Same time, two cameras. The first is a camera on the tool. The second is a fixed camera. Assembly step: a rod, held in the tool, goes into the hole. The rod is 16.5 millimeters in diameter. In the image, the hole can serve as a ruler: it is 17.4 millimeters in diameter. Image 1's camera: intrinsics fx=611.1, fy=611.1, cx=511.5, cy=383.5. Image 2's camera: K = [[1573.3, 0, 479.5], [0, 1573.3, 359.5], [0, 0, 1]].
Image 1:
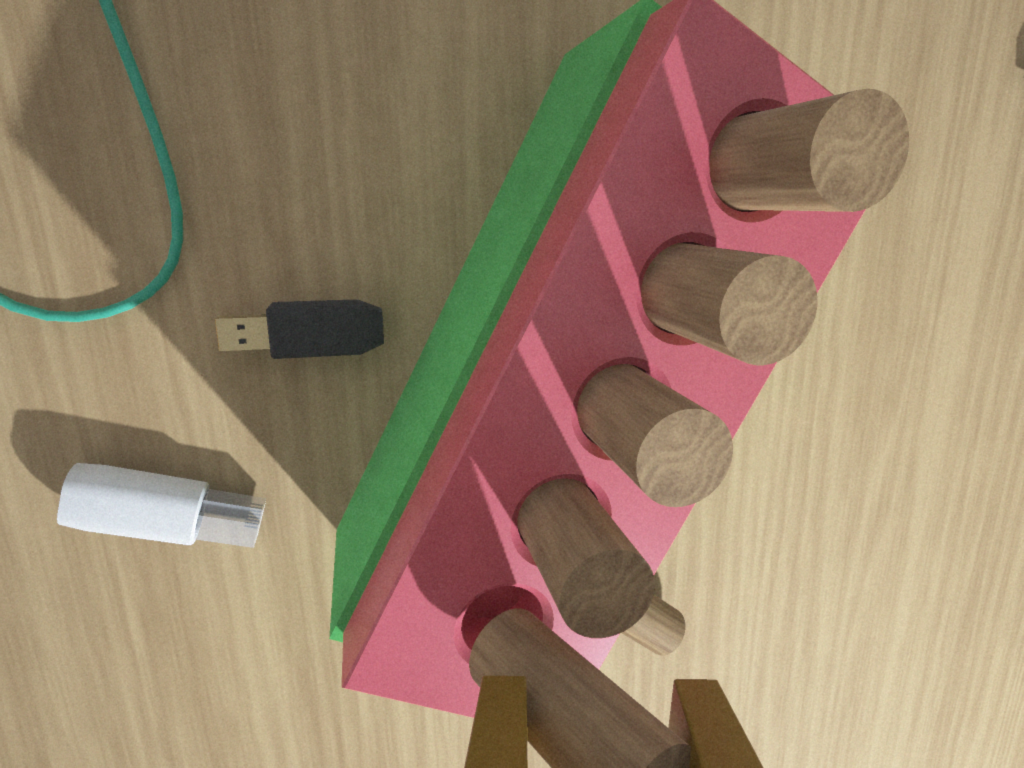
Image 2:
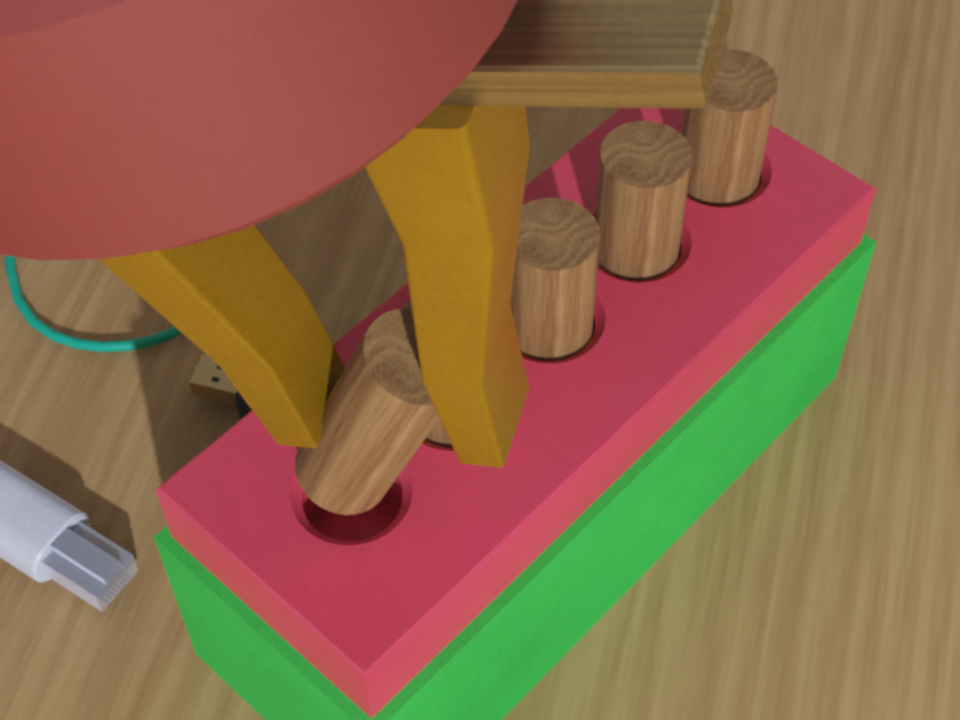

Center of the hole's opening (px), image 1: (504, 628)
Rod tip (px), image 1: (505, 648)
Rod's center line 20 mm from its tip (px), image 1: (572, 713)
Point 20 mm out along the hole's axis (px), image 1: (530, 703)
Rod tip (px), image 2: (342, 469)
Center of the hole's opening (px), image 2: (351, 491)
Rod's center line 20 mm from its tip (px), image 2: (378, 415)
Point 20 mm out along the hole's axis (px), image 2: (342, 426)
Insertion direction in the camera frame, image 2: [0.01, 0.59, 0.81]
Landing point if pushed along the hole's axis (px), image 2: (345, 488)
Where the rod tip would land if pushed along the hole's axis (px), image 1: (498, 628)
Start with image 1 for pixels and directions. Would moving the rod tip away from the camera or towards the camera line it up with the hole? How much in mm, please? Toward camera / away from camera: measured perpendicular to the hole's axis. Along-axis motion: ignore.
0.6 mm away
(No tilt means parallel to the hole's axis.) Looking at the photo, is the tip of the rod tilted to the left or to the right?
To the left.
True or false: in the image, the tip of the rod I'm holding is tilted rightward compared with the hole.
False
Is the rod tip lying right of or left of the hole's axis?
Left
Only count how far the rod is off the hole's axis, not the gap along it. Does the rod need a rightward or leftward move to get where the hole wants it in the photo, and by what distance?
Rightward, 1.1 mm
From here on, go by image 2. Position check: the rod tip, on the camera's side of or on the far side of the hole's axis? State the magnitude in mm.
0.8 mm to the far side
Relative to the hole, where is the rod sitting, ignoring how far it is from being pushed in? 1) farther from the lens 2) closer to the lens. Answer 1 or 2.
1
